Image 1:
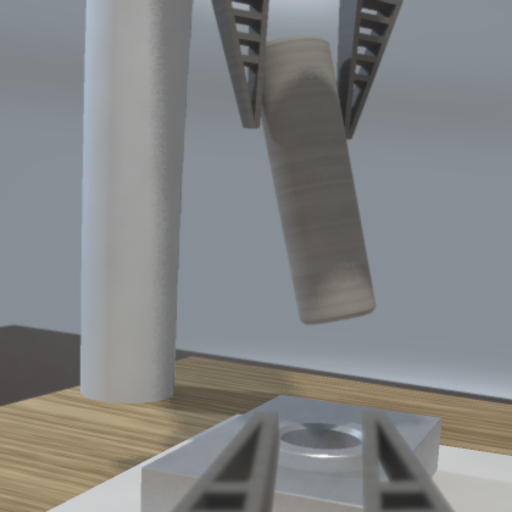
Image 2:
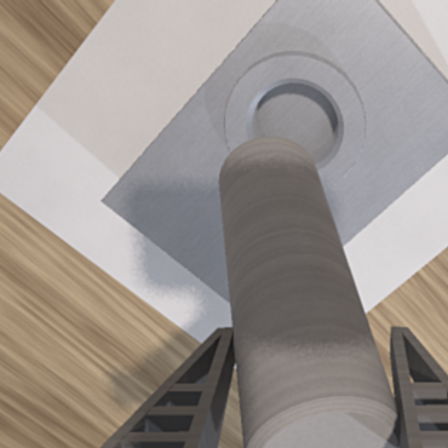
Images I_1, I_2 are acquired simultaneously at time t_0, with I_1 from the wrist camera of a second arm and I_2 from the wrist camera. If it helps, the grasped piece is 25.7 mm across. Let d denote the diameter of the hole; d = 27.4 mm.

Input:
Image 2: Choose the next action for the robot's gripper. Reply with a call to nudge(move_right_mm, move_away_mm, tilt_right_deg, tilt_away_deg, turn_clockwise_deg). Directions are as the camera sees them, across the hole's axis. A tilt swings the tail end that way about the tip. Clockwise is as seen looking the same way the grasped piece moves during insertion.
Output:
nudge(4.0, -3.3, -13, -7, 0)
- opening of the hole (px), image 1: (321, 435)
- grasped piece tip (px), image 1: (338, 318)
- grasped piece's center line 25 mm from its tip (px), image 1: (325, 243)
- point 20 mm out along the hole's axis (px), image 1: (325, 377)
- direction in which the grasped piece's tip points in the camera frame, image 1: [0.18, 0.98, 0.13]
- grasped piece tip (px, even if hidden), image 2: (268, 179)
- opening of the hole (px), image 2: (295, 128)
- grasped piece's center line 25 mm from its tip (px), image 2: (279, 233)
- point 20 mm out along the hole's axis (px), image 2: (290, 148)
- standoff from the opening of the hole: 39 mm
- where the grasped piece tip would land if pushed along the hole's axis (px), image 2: (280, 135)
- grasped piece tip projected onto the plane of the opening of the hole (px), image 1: (331, 432)
